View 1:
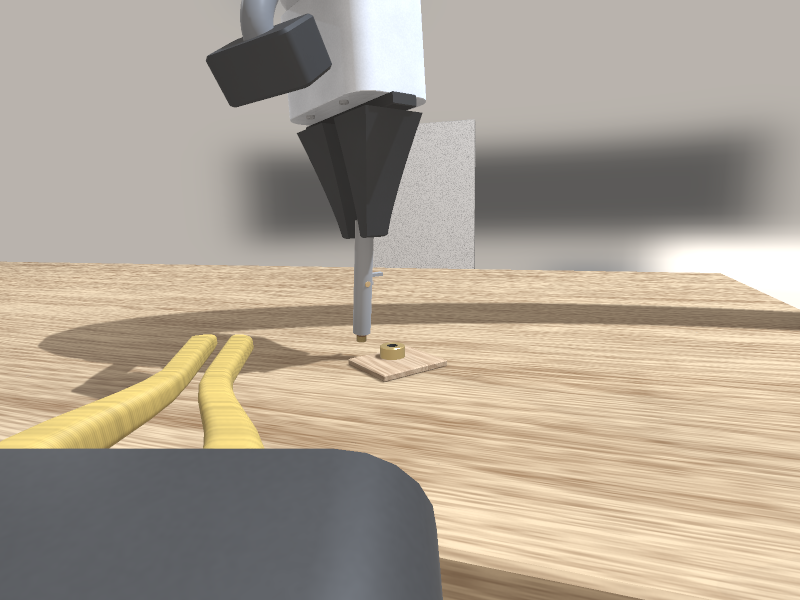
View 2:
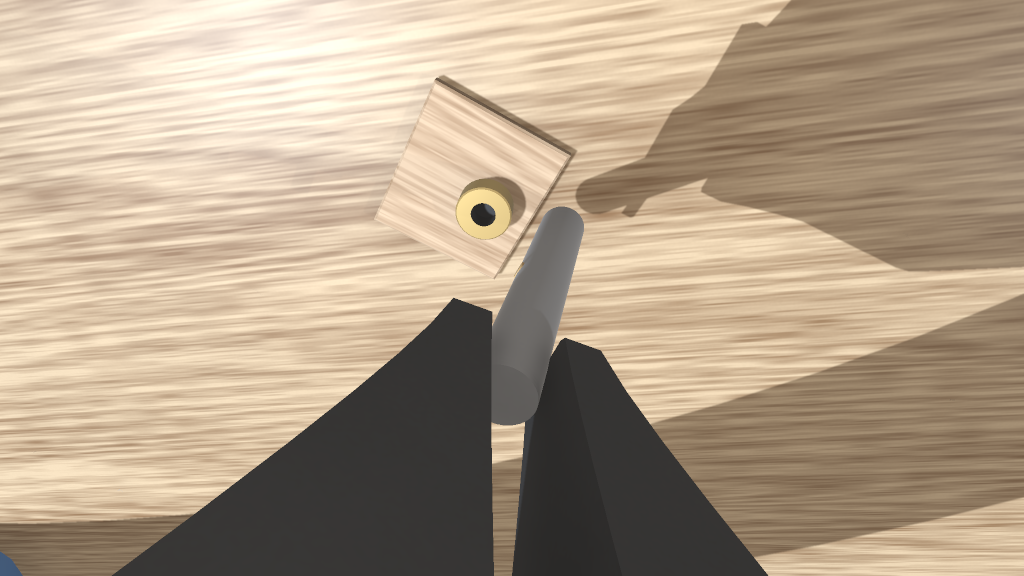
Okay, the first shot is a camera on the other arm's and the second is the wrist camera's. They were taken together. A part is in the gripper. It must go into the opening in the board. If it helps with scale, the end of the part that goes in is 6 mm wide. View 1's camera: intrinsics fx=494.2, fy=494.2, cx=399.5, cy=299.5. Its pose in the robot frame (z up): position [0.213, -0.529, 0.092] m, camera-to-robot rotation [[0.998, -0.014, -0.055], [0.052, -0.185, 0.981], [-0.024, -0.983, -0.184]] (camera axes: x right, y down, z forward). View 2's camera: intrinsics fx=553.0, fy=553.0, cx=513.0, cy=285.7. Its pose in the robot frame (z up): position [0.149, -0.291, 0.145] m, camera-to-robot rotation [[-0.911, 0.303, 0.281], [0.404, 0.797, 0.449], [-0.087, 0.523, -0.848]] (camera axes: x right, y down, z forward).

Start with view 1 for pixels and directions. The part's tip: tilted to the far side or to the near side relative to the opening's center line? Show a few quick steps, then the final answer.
If it were straight, the part would be seen about 75° from end-on
It's seen about 68° from end-on
Its rear end leans 75 - 68 = 7° to the near side, so its tip points to the far side
Answer: far side
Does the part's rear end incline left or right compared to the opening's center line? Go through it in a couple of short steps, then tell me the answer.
Tip at (361, 340)
50 mm back along its center line: (363, 262)
If it were straight, that would be at (358, 260)
The difference has a component of 5.6 px right
At about 1.68 px/mm, that's 5.6 / 1.68 = 3.3 mm
Its rear end leans asin(3.3 / 50) = 4° that way, so its tip points left
Answer: right
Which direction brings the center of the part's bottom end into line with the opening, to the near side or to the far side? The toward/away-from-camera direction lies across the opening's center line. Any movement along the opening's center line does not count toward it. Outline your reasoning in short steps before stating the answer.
View 1: tip at (361, 340), opening at (392, 345)
View 2: tip at (565, 219), opening at (483, 214)
Let g be the gap along the axis, d the offset away from view 1's camera, and s the offset to the right in view 1
s ≈ -18.7 mm
In view 1 it looks 3.4 mm out along the axis: 0.96 g + 0.27 d + 0.01 s = 3.4
In view 2 it looks 20.7 mm across the axis (right is positive): 0.74 d - 0.67 s = 20.7
Solving: g = 0.6 mm, d = 11.0 mm
Answer: near side
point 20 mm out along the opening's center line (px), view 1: (391, 312)
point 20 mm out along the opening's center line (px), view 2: (471, 250)
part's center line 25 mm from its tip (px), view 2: (551, 257)
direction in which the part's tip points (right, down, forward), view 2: [0.21, -0.45, 0.87]
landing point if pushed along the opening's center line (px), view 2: (565, 218)
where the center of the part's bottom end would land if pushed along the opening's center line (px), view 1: (361, 341)
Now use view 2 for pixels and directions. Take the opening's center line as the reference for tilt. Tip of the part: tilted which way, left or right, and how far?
7° to the right
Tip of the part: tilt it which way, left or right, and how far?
7° to the left
